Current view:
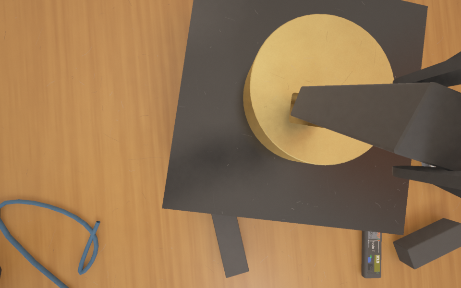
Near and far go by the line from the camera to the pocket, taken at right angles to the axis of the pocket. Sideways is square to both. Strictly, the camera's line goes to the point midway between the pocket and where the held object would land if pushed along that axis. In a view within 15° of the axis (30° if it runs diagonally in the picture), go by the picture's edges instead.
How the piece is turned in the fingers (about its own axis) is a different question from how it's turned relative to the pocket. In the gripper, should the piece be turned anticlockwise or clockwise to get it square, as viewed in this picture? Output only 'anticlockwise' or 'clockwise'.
anticlockwise

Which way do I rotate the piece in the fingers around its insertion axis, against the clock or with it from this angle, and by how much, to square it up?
Against the clock, 17°

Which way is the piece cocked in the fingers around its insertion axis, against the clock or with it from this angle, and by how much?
With the clock, 17°

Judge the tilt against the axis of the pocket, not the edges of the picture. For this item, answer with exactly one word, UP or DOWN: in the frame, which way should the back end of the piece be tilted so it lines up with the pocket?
UP

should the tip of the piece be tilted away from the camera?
no

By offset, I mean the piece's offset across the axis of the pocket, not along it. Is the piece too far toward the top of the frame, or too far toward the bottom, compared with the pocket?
Too far toward the top

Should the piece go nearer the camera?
No

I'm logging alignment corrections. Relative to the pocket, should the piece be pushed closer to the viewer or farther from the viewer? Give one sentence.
It should be pushed farther from the viewer.

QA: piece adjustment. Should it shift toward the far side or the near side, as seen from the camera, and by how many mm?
Far side, 2.1 mm

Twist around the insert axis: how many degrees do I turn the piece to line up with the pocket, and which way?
8°, counterclockwise

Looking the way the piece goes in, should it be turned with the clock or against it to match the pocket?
Against it
